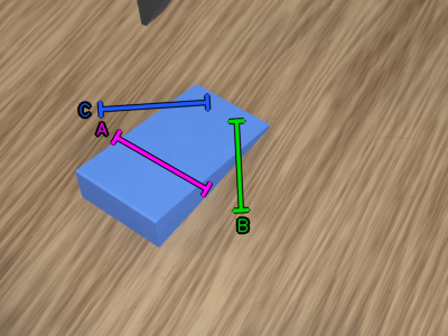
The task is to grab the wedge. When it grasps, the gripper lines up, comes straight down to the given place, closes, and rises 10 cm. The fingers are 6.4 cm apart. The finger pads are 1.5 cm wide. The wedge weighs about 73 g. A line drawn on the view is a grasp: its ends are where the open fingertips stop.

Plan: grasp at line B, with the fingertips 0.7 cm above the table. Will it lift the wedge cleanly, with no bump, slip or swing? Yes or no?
No
